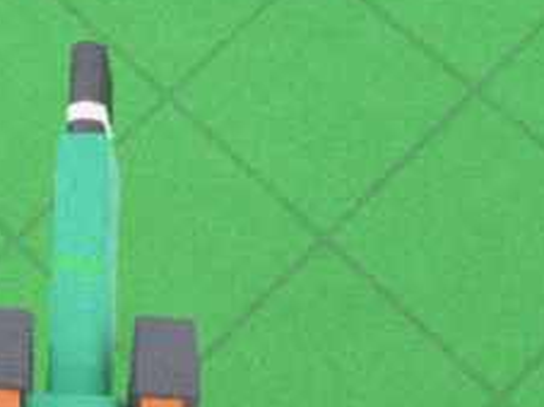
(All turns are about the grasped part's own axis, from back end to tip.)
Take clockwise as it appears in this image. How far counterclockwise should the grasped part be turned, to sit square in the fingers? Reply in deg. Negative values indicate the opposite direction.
-7
